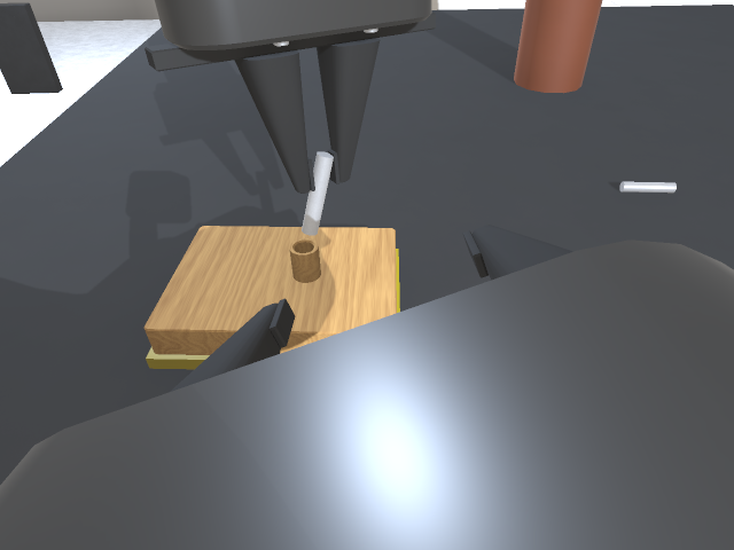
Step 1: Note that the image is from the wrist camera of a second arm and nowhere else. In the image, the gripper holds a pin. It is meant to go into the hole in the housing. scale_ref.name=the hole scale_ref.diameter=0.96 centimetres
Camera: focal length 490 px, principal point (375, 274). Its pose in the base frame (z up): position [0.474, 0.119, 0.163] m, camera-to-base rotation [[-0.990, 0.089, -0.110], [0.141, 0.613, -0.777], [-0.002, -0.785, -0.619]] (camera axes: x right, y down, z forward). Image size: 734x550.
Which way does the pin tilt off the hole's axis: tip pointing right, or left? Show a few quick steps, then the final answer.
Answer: Tip at (309, 231)
30 mm back along its center line: (322, 169)
If it were straight, that would be at (303, 171)
The difference has a component of 19.3 px right
At about 2.39 px/mm, that's 19.3 / 2.39 = 8.1 mm
Its top leans asin(8.1 / 30) = 16° that way, so its tip points left
=> Left
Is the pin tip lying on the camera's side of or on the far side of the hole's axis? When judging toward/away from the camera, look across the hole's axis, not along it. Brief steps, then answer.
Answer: Tip at (309, 231), hole at (303, 246)
Gap along the axis ≈ 11.3 mm
Pushed straight in, it lands at (311, 251)
Its miss has a component of 6.2 px towards the camera
Scale that way ≈ 1.21 px/mm
Offset = 6.2 / 1.21 = 5.1 mm
=> Camera's side
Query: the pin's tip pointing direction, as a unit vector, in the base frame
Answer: [0.27, 0.12, -0.96]
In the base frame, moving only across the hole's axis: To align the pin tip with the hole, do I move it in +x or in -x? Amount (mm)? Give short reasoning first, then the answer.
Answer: Move right ≈ -3.3 mm, along [-1.00, -0.03, 0.00]
Move away from the camera ≈ 5.1 mm, along [0.03, -1.00, 0.00]
x: -3.3 × -1.0 + 5.1 × 0.03 = 3.5 mm
=> 3.5 mm +x
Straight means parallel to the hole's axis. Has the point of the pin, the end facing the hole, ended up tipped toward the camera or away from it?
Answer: Toward the camera
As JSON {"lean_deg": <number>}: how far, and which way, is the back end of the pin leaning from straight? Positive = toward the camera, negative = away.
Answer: {"lean_deg": -6}
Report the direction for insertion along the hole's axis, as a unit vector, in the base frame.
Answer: [0.00, 0.00, -1.00]
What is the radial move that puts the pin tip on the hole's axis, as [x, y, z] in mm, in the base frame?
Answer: [3.4, -5.0, 0.0]
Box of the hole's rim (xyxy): [293, 240, 314, 252]
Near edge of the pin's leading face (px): (310, 235)
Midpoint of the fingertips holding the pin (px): (323, 185)
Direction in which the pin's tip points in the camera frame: [-0.25, 0.85, 0.47]
